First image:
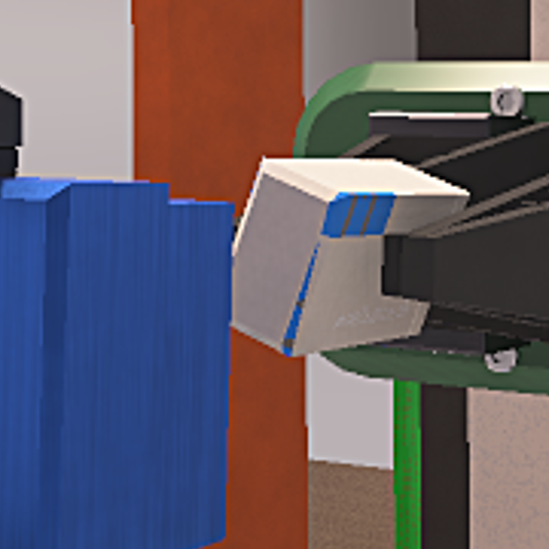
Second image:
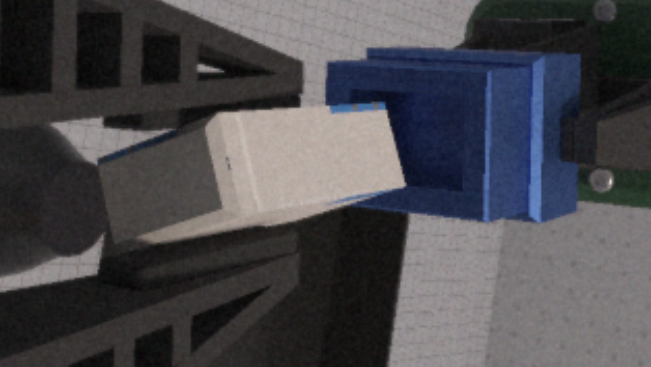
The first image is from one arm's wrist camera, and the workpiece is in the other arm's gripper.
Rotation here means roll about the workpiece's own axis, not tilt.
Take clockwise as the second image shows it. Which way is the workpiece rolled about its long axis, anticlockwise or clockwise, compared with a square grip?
anticlockwise
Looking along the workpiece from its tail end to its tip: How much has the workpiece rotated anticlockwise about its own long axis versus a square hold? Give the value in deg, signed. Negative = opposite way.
20
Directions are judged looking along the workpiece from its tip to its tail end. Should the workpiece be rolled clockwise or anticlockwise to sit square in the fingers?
anticlockwise
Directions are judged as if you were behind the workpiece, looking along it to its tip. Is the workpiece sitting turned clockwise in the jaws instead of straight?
no
